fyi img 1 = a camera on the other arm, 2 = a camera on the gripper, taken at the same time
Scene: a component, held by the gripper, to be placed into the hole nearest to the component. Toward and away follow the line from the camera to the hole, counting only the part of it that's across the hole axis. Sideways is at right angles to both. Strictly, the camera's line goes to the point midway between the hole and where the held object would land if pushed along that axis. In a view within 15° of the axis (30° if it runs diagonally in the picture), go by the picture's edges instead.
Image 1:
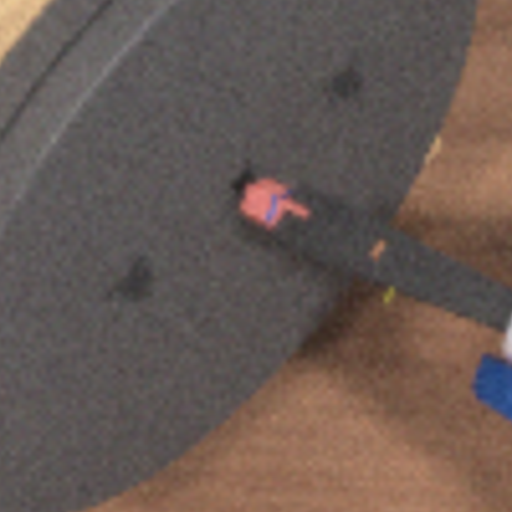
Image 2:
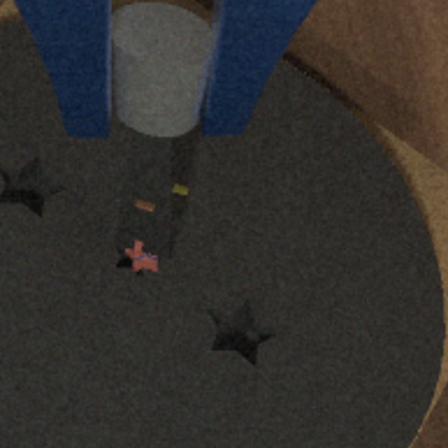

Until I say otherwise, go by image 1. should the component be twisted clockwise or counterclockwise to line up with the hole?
clockwise
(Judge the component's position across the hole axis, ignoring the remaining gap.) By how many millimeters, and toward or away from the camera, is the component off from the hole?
1.6 mm toward the camera.
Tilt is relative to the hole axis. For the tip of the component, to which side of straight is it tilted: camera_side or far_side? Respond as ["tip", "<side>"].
["tip", "far_side"]
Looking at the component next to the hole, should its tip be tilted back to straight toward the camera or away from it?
Its tip should be tilted back toward the camera.
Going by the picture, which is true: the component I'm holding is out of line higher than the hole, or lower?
lower
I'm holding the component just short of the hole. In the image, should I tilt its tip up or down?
Up
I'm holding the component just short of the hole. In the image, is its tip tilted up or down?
Down
